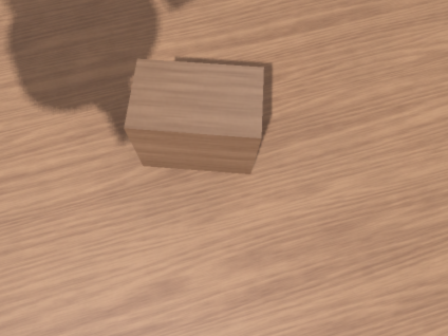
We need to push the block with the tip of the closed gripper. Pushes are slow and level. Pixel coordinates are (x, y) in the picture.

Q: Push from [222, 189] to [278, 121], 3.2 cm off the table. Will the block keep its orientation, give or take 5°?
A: No
